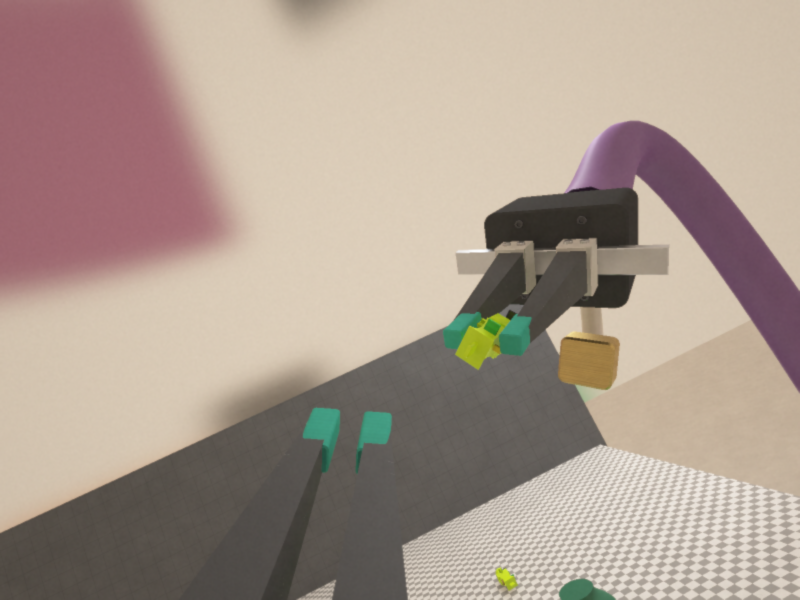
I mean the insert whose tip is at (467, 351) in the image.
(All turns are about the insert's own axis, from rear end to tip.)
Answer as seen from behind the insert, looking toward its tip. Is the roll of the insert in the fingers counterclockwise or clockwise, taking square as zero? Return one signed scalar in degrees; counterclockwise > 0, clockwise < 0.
28.1
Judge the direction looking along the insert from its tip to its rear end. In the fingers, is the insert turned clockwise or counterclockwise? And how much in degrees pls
Clockwise, 28.1 degrees
